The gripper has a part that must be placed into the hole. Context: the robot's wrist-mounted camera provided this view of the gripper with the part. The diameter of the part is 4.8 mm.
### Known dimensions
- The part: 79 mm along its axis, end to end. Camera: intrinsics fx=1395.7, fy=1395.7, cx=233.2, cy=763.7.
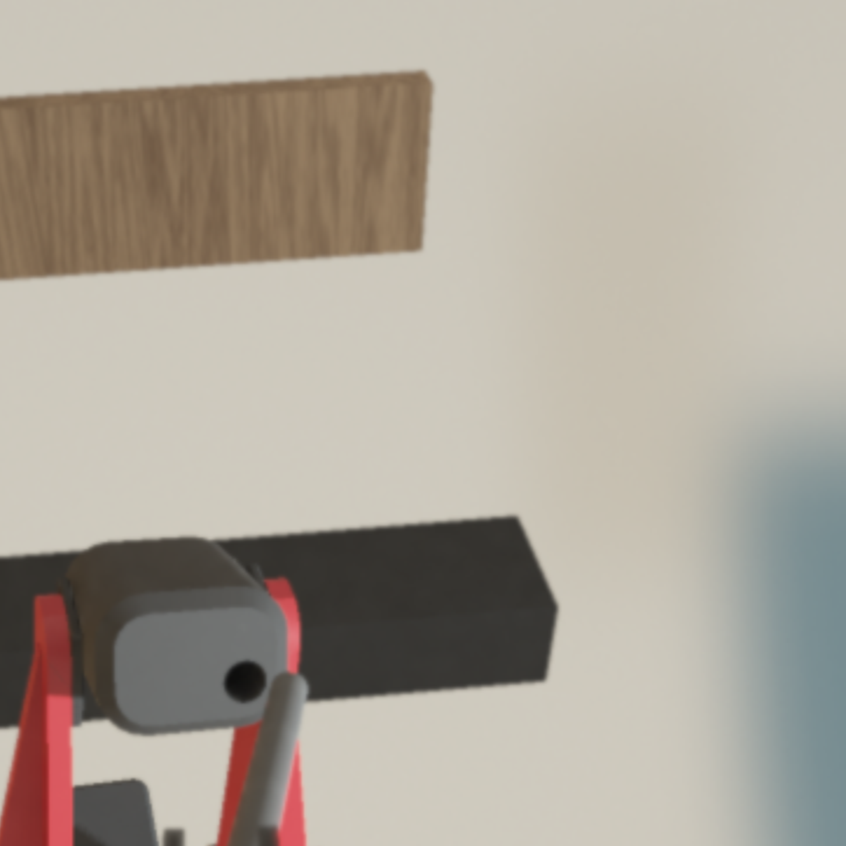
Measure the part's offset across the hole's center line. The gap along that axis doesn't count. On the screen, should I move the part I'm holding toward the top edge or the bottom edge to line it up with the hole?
bottom

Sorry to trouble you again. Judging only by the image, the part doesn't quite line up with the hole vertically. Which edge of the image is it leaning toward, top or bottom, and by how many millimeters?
Top, 7 mm

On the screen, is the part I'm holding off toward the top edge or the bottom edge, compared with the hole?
top

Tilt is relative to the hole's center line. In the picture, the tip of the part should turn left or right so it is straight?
left
